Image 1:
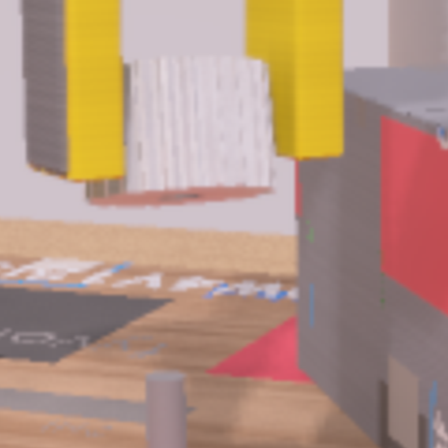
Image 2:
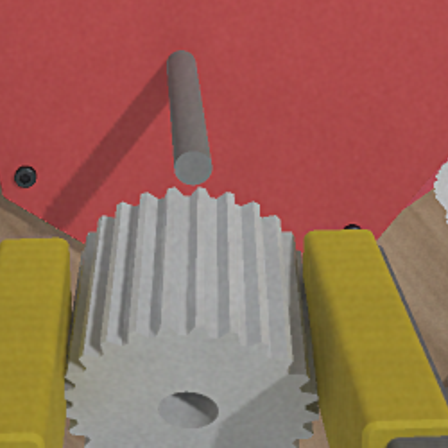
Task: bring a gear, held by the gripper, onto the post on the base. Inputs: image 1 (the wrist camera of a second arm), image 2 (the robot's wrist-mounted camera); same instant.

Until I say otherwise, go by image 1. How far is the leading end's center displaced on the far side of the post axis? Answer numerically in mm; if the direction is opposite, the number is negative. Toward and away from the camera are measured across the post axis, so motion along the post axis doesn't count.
-1
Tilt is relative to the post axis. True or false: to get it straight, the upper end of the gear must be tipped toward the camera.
True
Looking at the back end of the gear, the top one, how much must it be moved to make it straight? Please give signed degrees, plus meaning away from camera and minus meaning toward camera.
-14.8°
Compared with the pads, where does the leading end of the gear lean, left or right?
Left
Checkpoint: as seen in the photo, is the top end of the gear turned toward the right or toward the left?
left
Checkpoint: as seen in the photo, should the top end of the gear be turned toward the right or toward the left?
right
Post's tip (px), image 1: (165, 376)
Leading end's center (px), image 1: (180, 196)
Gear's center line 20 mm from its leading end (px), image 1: (172, 76)
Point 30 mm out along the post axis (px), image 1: (162, 199)
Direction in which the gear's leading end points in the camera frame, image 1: [0.07, 0.99, -0.08]
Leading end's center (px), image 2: (191, 267)
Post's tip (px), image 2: (193, 168)
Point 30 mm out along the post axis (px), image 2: (206, 279)
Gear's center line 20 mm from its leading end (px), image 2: (188, 405)
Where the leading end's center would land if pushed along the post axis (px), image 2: (181, 156)
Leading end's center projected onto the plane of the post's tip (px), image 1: (183, 377)
